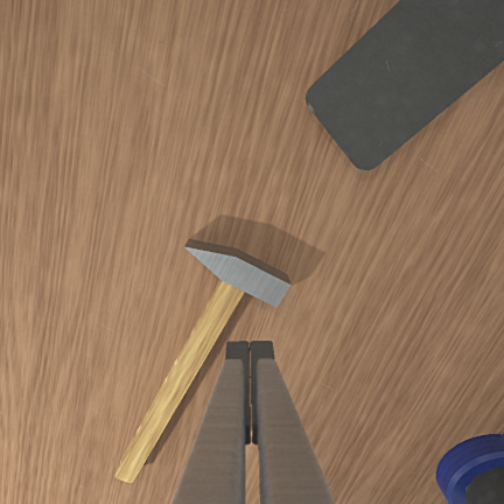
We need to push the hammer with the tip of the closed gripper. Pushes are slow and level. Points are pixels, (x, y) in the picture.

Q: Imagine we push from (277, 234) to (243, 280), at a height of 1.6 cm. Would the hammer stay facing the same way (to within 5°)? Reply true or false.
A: true
